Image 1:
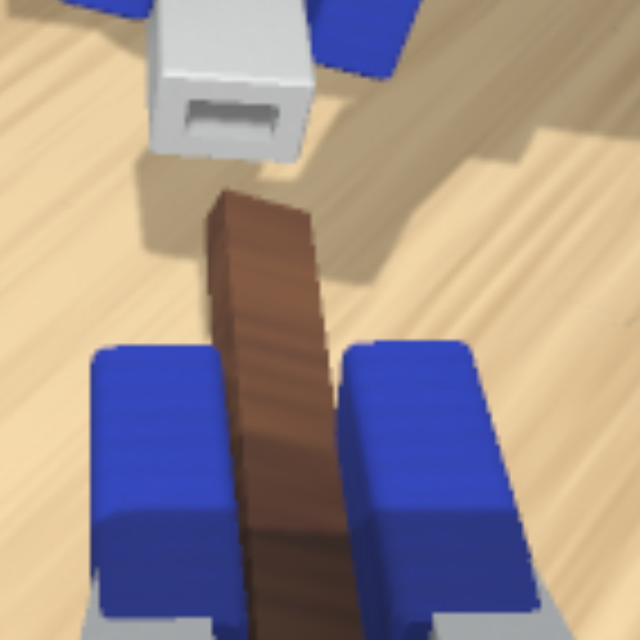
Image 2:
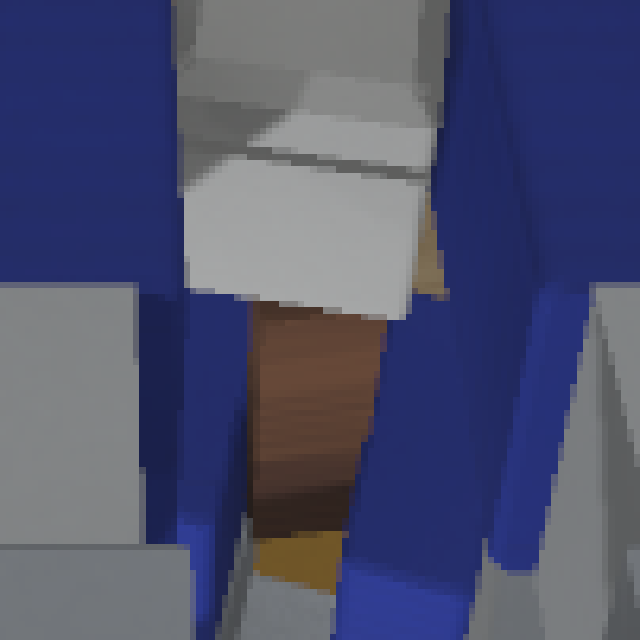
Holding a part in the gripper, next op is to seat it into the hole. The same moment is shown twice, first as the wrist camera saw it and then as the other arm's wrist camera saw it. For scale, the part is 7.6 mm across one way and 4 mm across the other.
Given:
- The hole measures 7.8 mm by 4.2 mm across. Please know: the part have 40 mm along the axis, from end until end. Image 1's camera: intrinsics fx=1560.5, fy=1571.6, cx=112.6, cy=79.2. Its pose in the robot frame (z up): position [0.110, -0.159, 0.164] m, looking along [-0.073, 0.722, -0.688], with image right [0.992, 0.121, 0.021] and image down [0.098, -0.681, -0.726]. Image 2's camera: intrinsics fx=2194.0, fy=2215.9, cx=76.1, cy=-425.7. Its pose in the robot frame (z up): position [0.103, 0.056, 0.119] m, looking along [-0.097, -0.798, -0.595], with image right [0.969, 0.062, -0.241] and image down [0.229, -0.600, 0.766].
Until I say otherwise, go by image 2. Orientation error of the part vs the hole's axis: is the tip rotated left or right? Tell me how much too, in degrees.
0°
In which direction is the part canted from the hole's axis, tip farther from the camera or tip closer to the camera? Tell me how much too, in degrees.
0°
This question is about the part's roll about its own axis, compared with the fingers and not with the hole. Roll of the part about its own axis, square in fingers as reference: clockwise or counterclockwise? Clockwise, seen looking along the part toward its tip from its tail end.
clockwise
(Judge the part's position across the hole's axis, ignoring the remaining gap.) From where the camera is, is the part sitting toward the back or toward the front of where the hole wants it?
back
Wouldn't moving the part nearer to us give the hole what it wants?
Yes
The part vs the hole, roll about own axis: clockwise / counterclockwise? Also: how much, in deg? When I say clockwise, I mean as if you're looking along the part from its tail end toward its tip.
clockwise, 16°
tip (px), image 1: (256, 216)
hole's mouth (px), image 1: (231, 121)
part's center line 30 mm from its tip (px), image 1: (287, 544)
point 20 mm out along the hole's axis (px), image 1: (246, 301)
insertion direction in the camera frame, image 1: [0.00, -0.66, 0.75]
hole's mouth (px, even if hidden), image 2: (295, 223)
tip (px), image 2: (319, 284)
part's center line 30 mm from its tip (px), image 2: (303, 461)
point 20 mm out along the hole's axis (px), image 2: (285, 361)
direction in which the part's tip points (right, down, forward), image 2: [-0.04, -0.65, -0.76]
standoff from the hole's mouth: 10.0 mm
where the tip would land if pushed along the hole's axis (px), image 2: (326, 211)
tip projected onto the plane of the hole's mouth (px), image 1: (248, 131)
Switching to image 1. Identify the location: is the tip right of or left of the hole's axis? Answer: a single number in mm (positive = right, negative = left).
1.4
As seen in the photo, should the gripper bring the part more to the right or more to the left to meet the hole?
It should bring it more to the left.
